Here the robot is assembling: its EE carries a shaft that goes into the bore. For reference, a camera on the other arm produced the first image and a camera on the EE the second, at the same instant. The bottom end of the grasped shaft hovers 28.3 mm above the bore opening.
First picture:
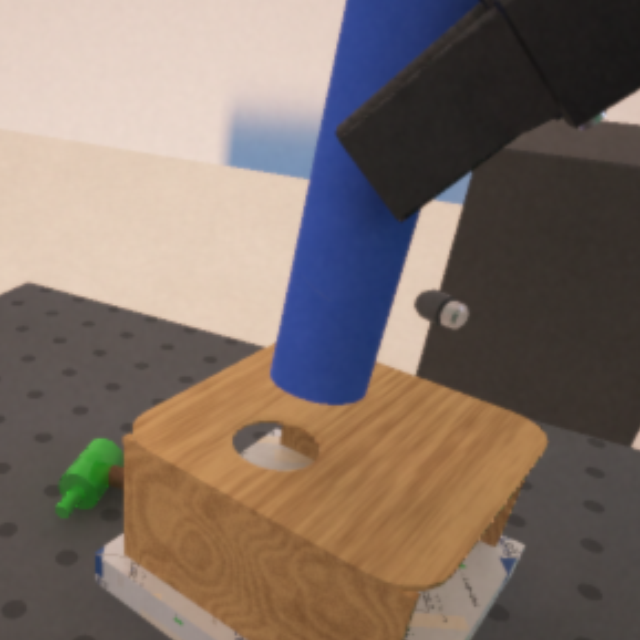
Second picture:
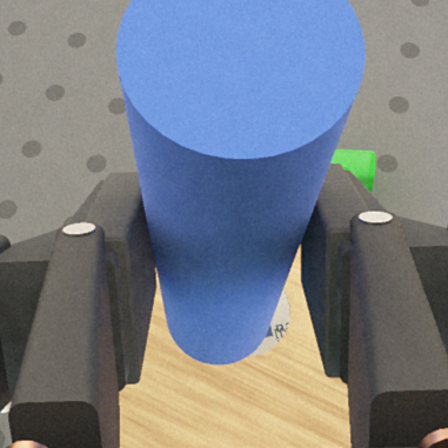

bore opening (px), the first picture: (276, 441)
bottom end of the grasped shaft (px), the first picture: (317, 380)
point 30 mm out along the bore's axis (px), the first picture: (288, 359)
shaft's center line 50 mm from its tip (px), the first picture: (362, 204)
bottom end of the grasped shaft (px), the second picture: (218, 312)
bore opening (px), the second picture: (243, 310)
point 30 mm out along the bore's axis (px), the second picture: (245, 277)
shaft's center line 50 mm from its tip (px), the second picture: (223, 252)
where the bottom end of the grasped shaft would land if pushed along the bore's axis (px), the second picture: (220, 340)
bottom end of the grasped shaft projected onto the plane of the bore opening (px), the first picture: (303, 459)

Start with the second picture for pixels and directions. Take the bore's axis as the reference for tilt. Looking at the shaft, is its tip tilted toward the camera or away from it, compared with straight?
away

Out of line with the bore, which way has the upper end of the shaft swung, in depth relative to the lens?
Toward the lens

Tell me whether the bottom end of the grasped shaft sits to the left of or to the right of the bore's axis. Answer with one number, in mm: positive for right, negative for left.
-7.4

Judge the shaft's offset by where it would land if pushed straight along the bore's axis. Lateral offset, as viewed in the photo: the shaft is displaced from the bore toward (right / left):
Left

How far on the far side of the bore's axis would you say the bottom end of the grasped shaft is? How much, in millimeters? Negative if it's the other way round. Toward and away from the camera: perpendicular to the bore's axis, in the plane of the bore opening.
-9.5

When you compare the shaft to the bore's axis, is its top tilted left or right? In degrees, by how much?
right, 2°

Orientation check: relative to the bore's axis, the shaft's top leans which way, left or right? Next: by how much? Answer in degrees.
right, 2°
